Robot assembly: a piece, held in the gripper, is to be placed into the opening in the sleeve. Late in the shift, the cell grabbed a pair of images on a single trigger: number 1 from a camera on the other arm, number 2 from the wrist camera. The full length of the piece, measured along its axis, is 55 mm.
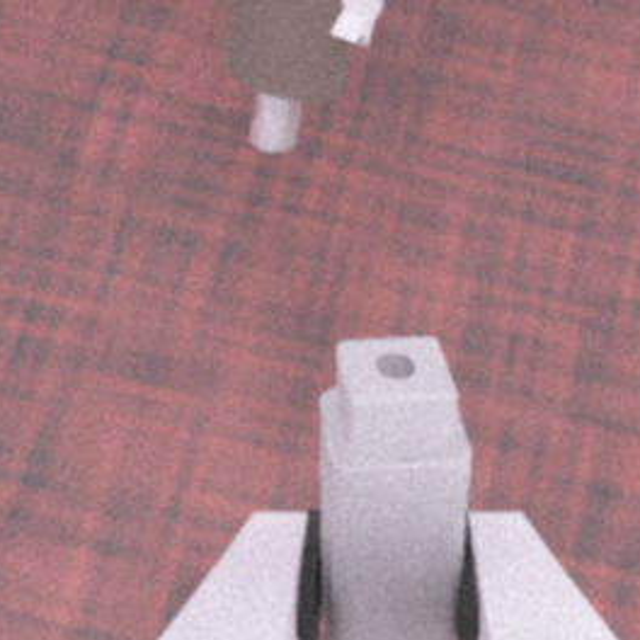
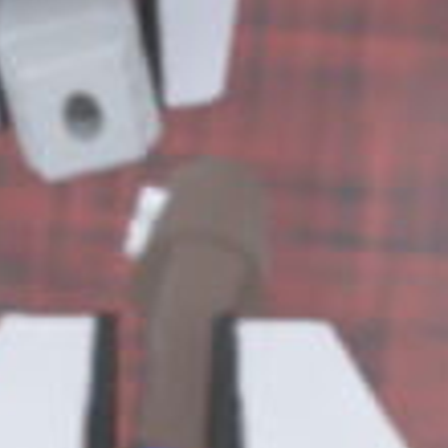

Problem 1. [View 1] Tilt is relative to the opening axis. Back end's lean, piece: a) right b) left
a
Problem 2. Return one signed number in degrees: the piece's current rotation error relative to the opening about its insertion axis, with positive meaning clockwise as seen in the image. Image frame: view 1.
30
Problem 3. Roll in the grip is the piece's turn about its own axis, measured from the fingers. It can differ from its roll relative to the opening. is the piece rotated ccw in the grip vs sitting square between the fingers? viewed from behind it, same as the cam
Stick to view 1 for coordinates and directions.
no
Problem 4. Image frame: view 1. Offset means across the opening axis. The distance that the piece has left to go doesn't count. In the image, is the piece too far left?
Yes
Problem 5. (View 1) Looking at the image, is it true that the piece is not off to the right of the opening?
Yes
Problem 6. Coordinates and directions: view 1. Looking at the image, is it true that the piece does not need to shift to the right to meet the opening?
No
